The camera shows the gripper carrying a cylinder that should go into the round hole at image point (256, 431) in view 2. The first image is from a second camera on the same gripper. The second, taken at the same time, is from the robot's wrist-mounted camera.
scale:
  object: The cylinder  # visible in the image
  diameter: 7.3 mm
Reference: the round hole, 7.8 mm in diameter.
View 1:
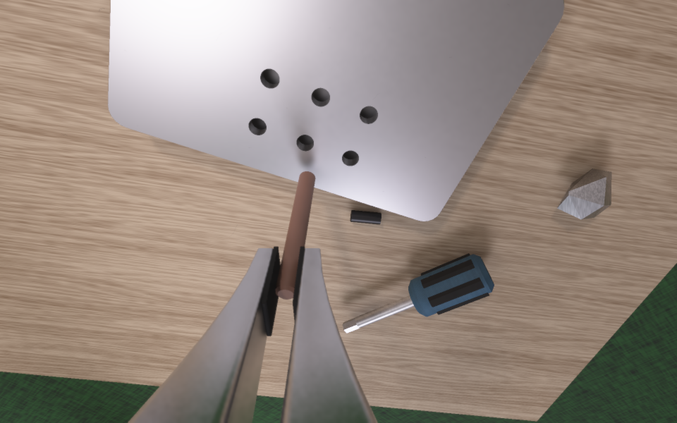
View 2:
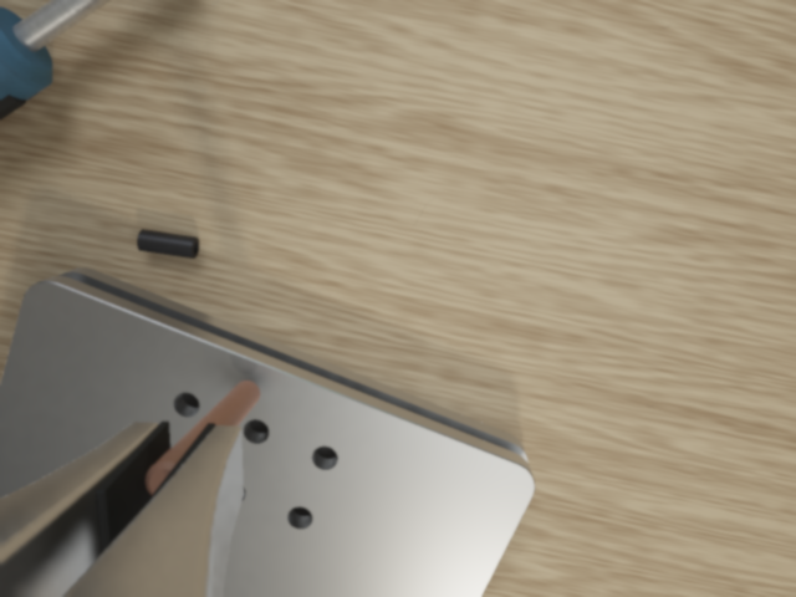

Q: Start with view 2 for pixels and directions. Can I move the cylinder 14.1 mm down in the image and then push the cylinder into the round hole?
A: Not yet. Tilt the cylinder's rear end 3 degrees left and 8 degrees down in the image, pivoting on its tip. Then make that move, and push it straight in.

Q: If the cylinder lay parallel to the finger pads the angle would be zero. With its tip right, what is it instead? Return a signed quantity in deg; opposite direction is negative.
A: -3
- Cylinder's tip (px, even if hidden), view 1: [307, 176]
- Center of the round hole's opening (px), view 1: [305, 143]
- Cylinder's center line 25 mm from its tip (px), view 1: [300, 213]
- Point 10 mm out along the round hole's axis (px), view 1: [303, 152]
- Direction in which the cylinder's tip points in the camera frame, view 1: [0.05, -0.67, 0.74]
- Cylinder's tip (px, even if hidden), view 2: [247, 392]
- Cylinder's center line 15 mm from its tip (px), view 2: [234, 407]
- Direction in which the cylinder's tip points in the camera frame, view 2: [-0.01, -0.10, 1.00]
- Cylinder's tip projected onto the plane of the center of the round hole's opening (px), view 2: [252, 386]
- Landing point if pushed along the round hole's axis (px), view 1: [308, 171]
